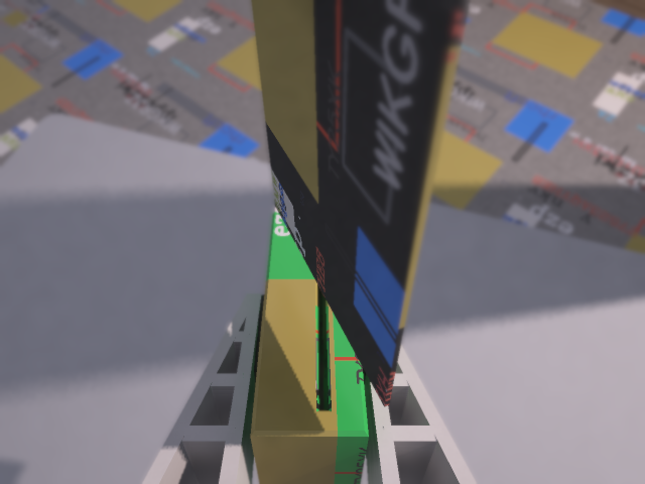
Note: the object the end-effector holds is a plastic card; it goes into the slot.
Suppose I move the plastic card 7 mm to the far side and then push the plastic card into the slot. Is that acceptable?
No. Swing the plastic card's tail end 4° to the far side, pivoting on its tip. Roll it 23° clockwise, as seen from its tail end. Then make that move, and guide it straight in.
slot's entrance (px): (321, 297)
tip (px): (321, 288)
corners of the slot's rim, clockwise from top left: (316, 221), (323, 221), (328, 407), (318, 407)
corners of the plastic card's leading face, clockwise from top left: (276, 209), (280, 208), (384, 398), (380, 400)
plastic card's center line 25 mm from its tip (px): (319, 194)
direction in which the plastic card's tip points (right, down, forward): [0.03, 0.69, 0.72]
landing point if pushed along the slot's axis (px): (321, 322)
